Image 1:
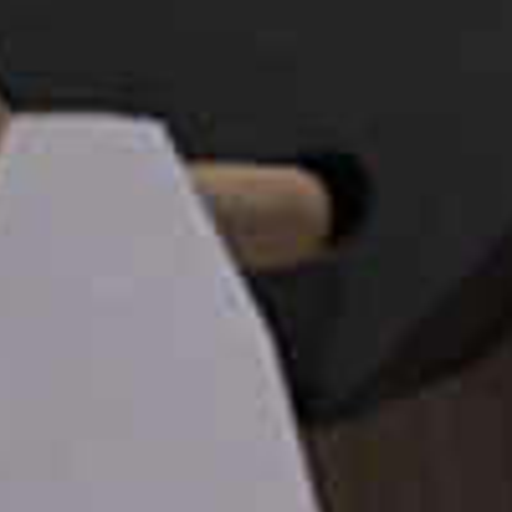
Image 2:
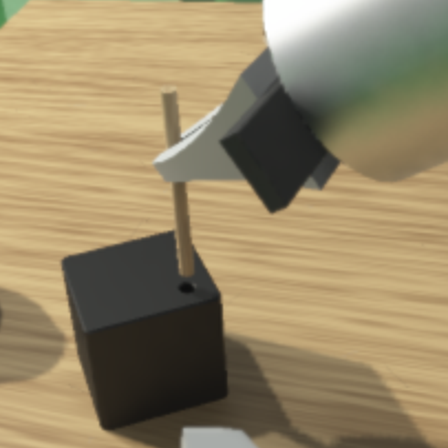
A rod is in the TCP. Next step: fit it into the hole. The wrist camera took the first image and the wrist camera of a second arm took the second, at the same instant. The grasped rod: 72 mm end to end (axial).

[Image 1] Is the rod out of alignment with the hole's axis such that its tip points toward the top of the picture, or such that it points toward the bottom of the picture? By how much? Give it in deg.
0°

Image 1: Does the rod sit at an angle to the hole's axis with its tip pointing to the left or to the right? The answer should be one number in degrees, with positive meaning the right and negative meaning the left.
1

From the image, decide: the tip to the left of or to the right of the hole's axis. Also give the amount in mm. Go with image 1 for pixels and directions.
0 mm

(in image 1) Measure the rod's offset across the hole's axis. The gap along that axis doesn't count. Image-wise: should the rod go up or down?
Up
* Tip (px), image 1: (282, 216)
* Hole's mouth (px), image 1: (320, 202)
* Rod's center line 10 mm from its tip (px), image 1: (231, 218)
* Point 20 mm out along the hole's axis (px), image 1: (232, 202)
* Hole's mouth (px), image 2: (187, 287)
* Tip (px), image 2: (187, 271)
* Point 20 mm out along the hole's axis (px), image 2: (183, 241)
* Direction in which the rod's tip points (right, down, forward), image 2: [0.12, 0.83, 0.54]
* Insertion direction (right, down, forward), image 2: [0.11, 0.84, 0.52]
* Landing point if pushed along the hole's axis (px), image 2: (188, 288)
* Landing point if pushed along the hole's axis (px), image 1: (313, 215)

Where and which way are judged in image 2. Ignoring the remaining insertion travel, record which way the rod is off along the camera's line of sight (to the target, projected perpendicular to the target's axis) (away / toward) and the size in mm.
Toward, 1 mm

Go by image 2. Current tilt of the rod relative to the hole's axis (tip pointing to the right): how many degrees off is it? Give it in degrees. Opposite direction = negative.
1
